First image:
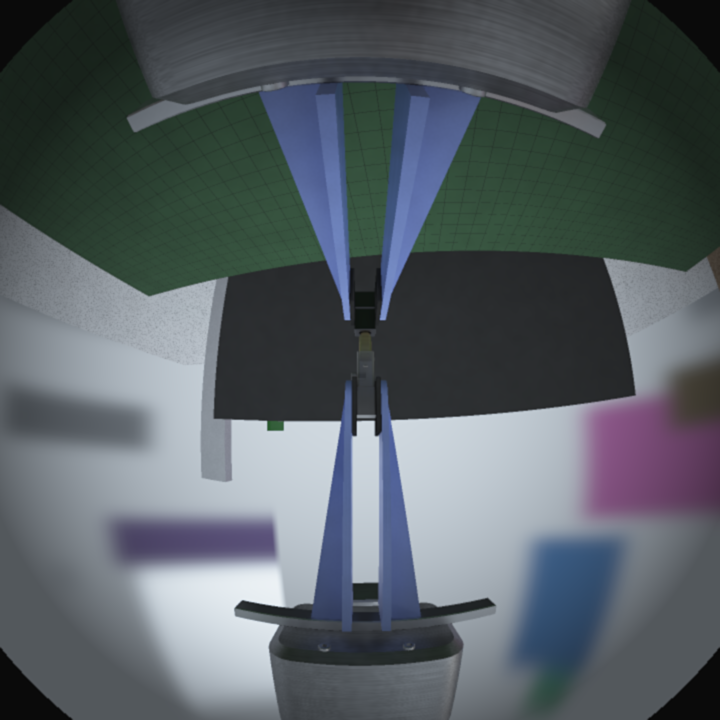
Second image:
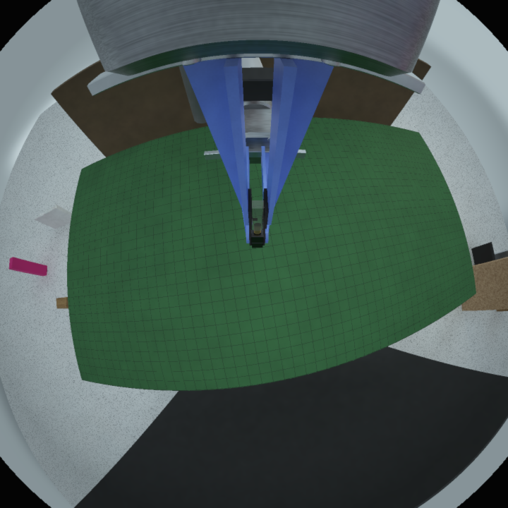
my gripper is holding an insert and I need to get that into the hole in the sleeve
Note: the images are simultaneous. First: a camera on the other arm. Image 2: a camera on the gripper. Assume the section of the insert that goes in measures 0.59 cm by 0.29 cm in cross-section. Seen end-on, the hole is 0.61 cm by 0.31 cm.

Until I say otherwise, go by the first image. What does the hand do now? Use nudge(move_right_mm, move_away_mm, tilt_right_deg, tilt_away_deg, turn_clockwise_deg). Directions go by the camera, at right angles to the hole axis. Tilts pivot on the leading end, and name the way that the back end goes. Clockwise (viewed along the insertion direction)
nudge(0.0, -0.1, 0, 0, 0)
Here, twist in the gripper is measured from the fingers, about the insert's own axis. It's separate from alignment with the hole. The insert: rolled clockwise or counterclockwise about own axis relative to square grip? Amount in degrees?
Unclear from this view: probably between 20° clockwise and 19° counterclockwise. A closer look or another angle would help.
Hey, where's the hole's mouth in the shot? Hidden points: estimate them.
x=365, y=333
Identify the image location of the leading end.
x=365, y=333
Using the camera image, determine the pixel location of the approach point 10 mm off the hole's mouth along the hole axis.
x=365, y=351
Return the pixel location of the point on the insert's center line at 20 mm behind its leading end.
x=365, y=370
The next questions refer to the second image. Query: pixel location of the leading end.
x=257, y=233
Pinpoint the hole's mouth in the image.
x=257, y=233
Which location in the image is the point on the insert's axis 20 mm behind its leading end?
x=257, y=221
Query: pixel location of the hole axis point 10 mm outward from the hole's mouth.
x=257, y=227
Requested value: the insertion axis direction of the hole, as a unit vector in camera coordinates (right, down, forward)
[0.01, 0.37, 0.93]
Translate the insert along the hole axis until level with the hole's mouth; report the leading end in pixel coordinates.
x=257, y=233
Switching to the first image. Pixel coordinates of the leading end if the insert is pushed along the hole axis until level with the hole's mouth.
x=365, y=333
